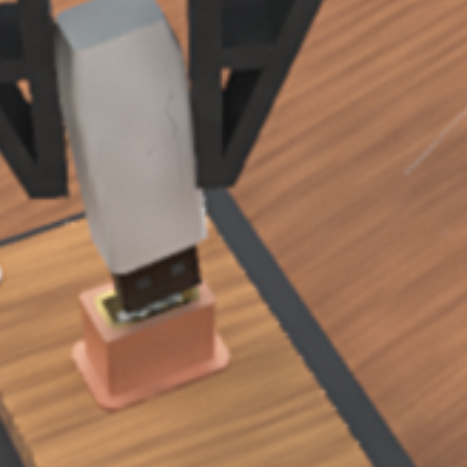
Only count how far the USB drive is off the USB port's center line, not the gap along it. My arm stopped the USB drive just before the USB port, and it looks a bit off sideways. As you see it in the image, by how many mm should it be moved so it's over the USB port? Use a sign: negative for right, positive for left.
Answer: +1.7 mm

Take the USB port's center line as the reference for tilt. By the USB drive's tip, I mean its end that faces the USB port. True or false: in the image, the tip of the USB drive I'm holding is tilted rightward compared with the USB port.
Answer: True

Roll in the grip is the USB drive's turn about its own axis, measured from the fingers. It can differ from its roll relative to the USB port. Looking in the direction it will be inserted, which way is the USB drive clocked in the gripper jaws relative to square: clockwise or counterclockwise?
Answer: Counterclockwise

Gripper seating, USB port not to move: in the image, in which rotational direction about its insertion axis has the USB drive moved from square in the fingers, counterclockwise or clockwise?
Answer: Counterclockwise

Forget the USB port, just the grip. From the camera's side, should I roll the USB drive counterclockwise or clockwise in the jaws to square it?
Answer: clockwise

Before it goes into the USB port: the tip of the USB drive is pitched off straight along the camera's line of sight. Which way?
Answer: Away from the lens

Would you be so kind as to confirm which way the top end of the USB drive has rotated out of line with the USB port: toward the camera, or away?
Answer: Toward

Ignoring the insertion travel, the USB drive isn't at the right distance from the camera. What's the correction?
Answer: Bring it closer to the camera.

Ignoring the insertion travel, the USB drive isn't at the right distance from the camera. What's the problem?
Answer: It's too far from the camera.
